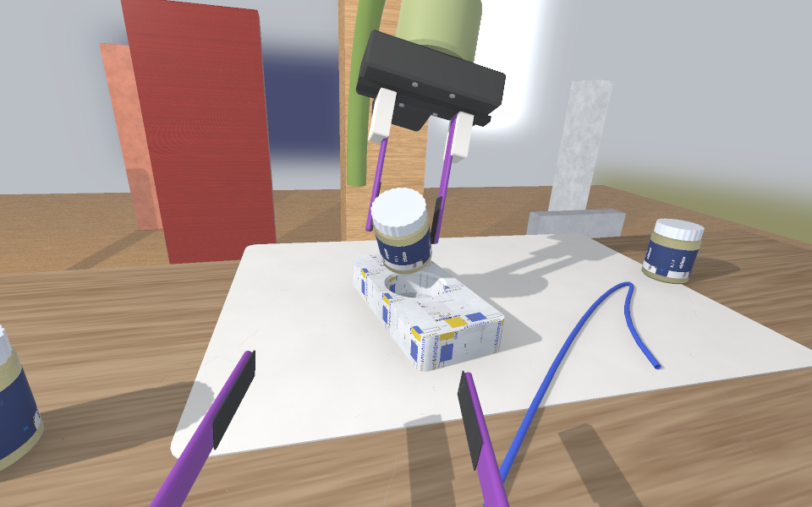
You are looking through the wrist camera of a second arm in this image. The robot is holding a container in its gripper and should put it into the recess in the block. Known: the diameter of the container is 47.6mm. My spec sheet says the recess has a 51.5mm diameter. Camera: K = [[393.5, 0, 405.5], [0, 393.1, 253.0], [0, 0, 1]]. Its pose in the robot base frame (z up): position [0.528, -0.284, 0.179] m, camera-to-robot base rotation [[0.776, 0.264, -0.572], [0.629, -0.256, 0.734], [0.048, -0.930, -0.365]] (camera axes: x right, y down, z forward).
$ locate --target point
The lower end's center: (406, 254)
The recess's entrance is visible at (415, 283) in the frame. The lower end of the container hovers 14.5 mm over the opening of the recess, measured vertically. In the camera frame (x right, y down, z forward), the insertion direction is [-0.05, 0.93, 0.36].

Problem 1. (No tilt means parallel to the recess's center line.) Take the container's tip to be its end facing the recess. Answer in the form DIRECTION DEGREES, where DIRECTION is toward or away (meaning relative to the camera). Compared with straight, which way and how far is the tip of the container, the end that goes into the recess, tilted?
away 30.5

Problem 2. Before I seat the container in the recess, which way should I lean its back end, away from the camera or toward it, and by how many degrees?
Away from the camera, by 30.5 degrees.

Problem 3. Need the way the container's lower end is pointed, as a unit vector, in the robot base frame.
[-0.19, 0.48, -0.85]

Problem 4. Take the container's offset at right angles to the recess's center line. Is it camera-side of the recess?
No.

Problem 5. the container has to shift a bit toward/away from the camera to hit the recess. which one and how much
toward, 30 mm

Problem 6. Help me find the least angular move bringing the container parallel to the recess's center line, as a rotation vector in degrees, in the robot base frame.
[-29, -12, 0]

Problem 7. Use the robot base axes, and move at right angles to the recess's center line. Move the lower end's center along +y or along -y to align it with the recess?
-y

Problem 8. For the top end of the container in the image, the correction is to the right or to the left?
right

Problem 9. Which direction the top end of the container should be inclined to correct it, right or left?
It should be inclined to the right.
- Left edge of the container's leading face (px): (384, 255)
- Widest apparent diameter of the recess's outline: 58 px
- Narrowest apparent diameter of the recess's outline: 25 px
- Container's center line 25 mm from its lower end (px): (403, 237)
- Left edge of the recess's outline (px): (386, 281)
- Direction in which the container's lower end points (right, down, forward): [0.11, 0.62, 0.78]
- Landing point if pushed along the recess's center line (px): (406, 269)
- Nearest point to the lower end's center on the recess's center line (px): (416, 268)
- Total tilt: 31.3°
